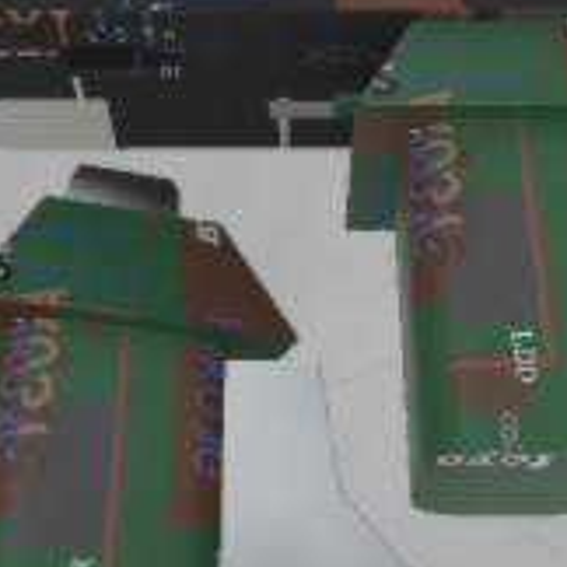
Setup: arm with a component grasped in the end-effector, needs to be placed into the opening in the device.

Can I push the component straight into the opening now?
Not yet. Turn the component 20° anticlockwise, as seen from its tail end. Move the component 1 mm to the left and 12 mm nearer to the camera. Then push it straight in.
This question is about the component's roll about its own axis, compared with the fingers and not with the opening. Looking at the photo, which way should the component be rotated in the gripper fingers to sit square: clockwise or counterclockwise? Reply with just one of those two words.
counterclockwise
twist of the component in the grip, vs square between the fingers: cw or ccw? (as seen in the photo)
cw
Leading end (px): (123, 179)
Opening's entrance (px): (121, 61)
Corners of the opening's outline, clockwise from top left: (60, 48), (178, 48), (181, 74), (67, 74)
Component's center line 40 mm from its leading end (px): (90, 539)
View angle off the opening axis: 56°
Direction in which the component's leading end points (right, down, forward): [0.00, -0.82, 0.57]
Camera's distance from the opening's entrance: 13.8 cm
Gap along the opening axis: 9 mm
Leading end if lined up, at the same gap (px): (115, 126)
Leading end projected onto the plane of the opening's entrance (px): (128, 116)
